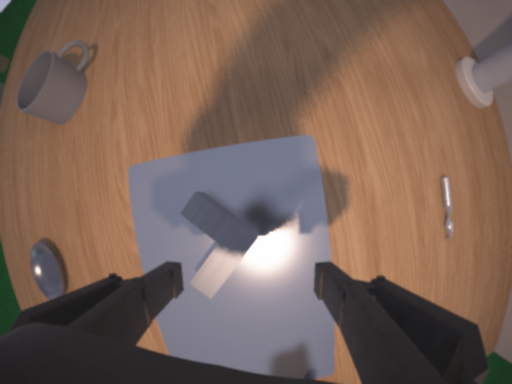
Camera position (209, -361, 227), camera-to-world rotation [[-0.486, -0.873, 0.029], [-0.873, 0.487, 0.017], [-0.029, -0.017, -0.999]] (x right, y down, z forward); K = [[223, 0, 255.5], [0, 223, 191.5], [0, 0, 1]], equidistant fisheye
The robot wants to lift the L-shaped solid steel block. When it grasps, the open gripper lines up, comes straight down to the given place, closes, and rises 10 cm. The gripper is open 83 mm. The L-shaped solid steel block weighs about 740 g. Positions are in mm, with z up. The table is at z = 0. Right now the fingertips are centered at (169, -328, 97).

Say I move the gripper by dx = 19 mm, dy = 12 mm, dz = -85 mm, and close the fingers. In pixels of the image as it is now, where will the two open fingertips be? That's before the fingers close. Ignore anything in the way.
(192, 236) and (275, 237)

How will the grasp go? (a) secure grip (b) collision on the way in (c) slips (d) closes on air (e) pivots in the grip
a

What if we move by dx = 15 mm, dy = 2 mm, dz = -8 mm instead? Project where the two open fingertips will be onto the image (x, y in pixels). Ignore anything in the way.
(173, 254) and (298, 255)

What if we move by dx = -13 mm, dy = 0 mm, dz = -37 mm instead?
(206, 274) and (310, 273)

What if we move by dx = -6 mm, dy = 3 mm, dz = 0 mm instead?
(184, 285) and (314, 286)

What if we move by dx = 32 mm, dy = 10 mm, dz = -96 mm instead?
(191, 222) and (270, 222)

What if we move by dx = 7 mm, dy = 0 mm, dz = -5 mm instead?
(180, 265) and (307, 266)

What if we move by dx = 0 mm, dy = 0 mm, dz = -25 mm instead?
(194, 265) and (306, 265)

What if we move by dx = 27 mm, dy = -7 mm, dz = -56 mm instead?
(196, 224) and (293, 223)
